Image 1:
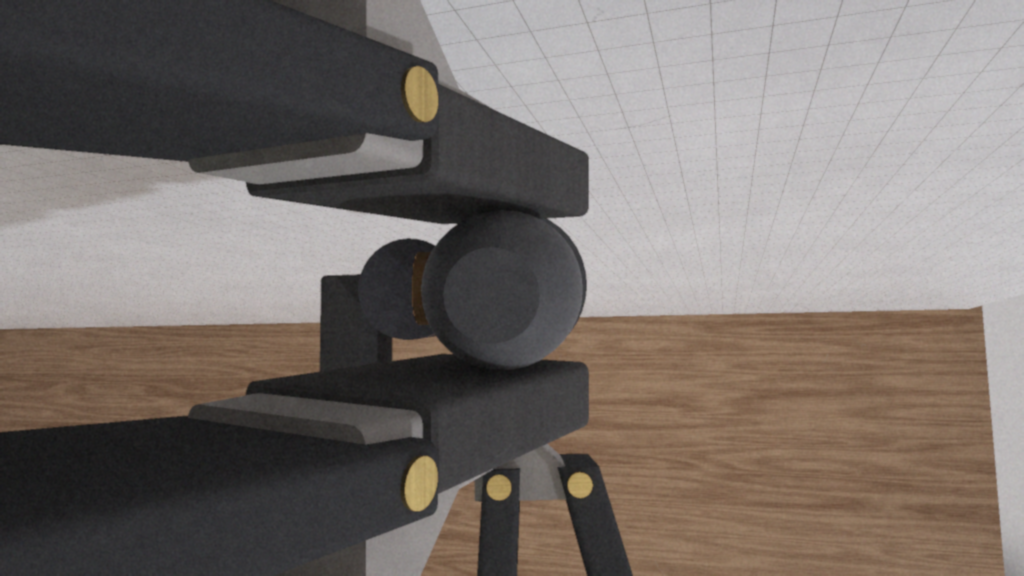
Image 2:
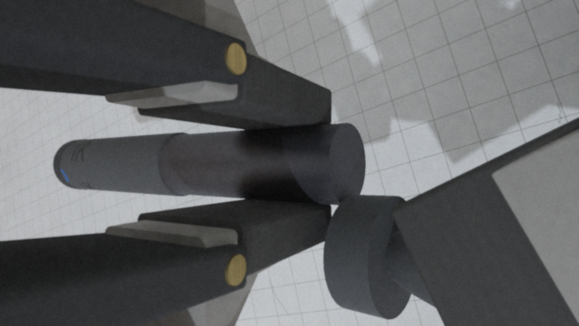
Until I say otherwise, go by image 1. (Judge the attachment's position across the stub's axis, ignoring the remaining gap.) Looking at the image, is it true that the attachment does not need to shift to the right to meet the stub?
Yes
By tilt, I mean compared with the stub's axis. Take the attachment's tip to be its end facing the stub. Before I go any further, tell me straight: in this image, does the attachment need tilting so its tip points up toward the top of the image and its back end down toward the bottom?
No
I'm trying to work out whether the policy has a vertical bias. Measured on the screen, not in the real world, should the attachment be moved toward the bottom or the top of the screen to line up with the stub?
Bottom
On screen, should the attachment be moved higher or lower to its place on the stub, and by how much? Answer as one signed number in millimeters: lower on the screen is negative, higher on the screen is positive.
-0.9 mm
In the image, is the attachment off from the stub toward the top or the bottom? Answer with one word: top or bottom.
top
